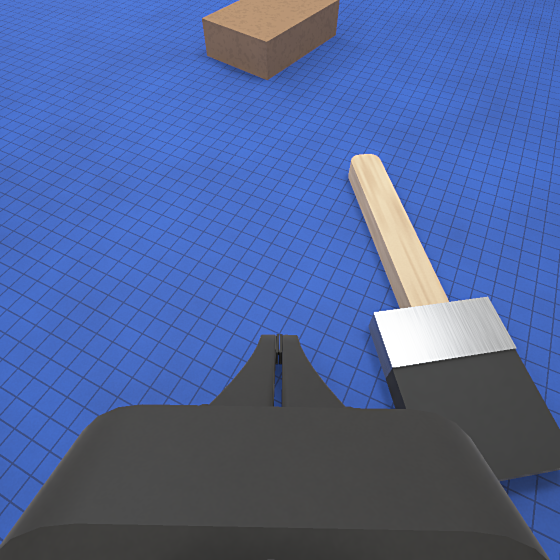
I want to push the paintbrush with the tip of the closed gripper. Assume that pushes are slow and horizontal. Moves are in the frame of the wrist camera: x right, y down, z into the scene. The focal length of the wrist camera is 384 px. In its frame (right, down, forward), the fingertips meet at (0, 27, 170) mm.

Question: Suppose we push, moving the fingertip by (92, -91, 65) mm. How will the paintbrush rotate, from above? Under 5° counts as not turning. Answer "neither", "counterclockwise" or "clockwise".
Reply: clockwise

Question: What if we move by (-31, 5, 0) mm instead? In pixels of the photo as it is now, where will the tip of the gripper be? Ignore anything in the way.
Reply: (210, 350)

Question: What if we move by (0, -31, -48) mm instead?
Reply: (279, 267)

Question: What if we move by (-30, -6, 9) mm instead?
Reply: (215, 324)
